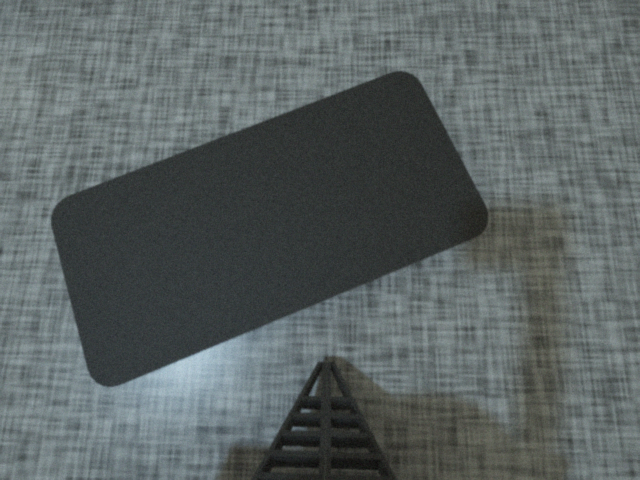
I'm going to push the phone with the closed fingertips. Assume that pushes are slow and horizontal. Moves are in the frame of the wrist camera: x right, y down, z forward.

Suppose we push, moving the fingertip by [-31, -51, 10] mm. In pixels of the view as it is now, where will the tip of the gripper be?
[250, 230]

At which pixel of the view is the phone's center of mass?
[268, 219]

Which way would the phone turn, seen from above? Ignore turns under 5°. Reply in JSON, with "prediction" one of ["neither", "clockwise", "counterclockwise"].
{"prediction": "clockwise"}

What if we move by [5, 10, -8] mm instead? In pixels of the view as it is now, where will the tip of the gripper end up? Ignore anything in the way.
[342, 403]

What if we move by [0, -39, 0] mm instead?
[326, 263]
